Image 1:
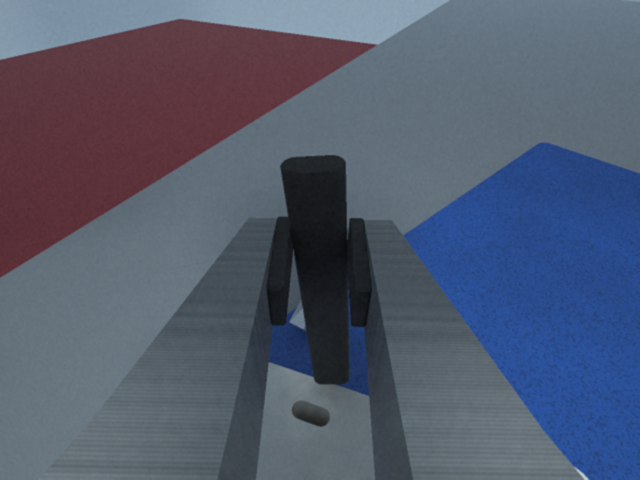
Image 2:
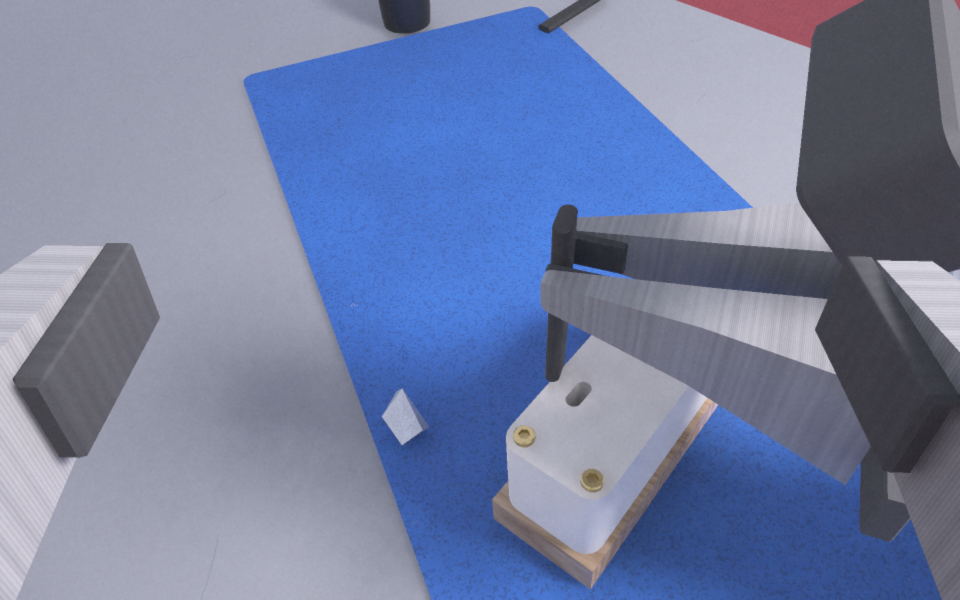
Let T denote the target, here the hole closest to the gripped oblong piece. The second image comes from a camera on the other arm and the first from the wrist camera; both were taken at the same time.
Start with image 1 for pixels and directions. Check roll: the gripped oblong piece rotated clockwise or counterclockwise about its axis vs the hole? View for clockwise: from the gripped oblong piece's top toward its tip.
Counterclockwise

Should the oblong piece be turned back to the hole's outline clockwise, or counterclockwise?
clockwise

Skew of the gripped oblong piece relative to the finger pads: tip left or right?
Right

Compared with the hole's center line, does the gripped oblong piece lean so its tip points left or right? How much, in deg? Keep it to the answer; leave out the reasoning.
4 degrees right

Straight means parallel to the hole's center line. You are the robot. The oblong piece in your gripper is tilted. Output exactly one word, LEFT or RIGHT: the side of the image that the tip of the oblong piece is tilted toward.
RIGHT

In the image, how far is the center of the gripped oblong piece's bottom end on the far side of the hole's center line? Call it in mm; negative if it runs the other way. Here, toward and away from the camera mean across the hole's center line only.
+9

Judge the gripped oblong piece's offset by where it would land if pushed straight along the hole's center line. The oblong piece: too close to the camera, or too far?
Too far

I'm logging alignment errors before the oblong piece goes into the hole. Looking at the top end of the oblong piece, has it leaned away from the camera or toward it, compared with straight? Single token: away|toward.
toward

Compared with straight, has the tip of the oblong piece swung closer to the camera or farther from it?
farther
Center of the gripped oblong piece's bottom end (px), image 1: (331, 376)
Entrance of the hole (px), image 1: (310, 413)
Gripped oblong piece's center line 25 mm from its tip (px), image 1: (326, 323)
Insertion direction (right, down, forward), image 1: [-0.01, 0.76, 0.65]
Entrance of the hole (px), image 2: (578, 394)
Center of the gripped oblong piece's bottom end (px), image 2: (554, 369)
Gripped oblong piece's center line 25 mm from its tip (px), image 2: (558, 321)
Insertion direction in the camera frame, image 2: [0.05, 0.68, 0.73]
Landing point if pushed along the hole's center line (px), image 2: (554, 372)
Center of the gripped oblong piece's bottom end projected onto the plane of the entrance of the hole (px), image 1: (331, 380)

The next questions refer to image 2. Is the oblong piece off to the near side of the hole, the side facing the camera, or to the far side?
far

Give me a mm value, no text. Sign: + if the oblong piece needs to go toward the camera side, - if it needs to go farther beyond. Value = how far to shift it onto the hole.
7

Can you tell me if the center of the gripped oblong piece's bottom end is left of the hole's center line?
Yes

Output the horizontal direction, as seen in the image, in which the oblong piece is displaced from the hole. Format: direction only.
left
